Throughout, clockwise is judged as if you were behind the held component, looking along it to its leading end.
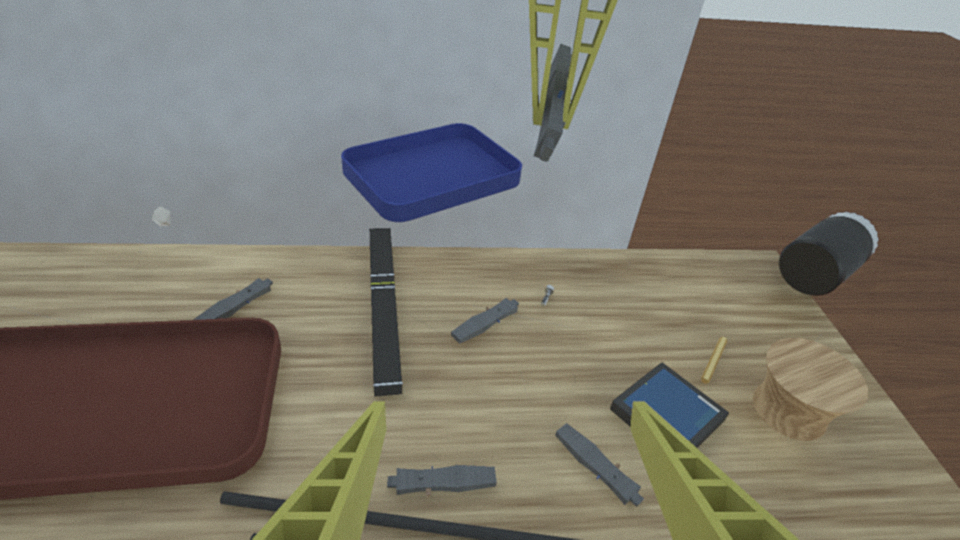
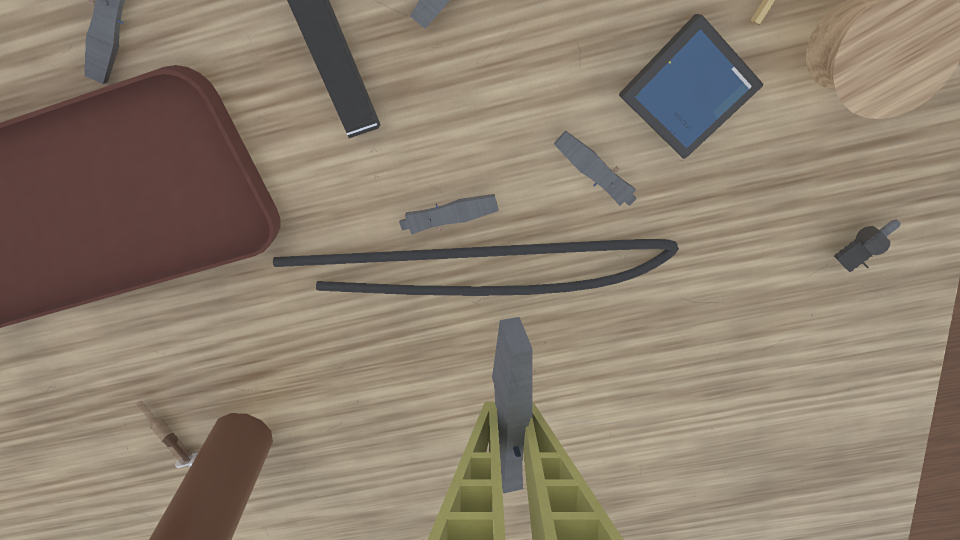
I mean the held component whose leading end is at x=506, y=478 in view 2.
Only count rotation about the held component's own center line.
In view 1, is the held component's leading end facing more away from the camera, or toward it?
Toward
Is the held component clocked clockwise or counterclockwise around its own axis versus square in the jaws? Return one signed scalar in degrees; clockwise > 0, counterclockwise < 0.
-14
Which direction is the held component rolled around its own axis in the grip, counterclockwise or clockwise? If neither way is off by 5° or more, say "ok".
Counterclockwise
